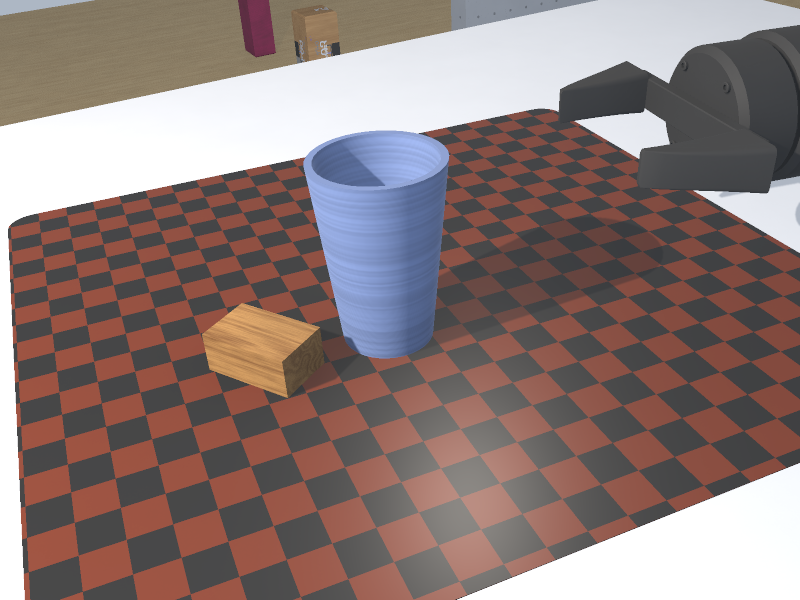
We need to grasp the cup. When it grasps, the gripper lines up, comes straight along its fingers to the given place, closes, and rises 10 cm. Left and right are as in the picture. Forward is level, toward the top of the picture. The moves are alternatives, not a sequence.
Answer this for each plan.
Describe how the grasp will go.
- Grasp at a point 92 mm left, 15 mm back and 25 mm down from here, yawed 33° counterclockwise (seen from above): It's held firmly, and lifts cleanly.
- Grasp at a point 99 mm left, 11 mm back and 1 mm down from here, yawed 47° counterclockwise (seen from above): It's held firmly, and lifts cleanly.
